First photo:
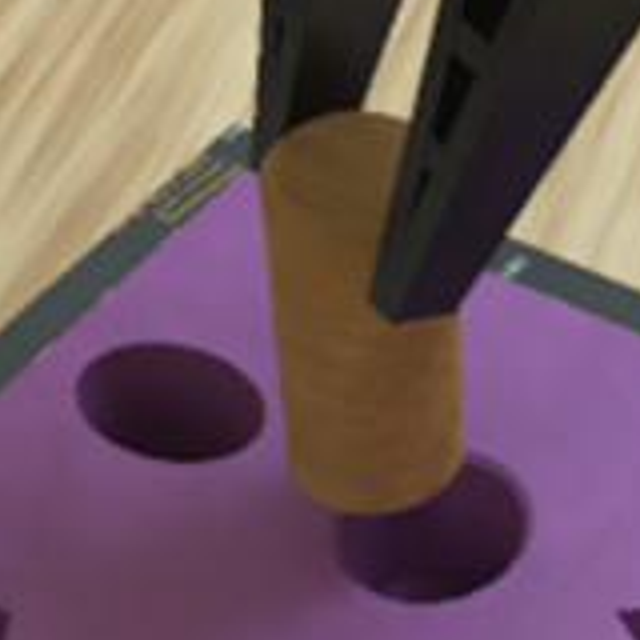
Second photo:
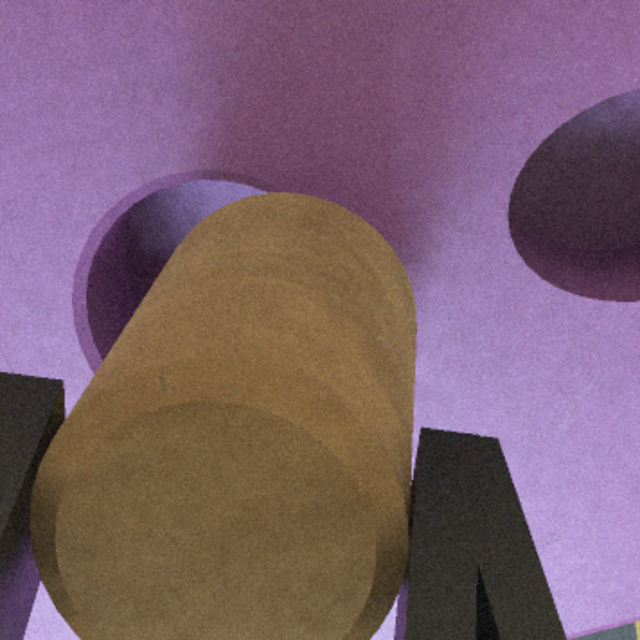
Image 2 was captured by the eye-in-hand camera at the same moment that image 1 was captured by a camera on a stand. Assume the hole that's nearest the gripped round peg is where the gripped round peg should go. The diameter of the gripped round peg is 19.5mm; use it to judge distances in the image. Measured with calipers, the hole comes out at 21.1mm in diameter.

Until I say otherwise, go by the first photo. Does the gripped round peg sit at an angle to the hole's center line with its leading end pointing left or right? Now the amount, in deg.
Left, 2°
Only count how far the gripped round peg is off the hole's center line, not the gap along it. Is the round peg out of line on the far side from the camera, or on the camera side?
On the far side from the camera, 4.5 mm.
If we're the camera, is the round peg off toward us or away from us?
away from us
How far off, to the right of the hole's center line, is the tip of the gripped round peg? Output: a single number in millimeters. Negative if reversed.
-5.1
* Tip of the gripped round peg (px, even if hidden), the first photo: (376, 456)
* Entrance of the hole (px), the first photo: (431, 524)
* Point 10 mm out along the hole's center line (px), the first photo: (424, 463)
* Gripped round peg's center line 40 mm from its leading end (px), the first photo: (357, 186)
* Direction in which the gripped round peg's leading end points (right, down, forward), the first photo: [-0.05, 0.77, 0.63]
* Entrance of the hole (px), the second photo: (216, 311)
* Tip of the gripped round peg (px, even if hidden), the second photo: (290, 314)
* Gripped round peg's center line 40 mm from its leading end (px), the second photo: (224, 525)
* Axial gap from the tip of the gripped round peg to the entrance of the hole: 7.3 mm
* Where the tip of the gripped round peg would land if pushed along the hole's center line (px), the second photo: (296, 291)
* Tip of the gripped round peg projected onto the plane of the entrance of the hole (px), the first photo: (382, 500)
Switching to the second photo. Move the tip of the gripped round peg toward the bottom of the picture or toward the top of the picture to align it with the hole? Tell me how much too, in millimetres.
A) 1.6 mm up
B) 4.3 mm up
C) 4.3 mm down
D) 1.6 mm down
D
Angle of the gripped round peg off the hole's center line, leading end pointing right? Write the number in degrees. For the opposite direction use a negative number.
1
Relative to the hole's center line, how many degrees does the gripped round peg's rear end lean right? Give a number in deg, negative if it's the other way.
-1
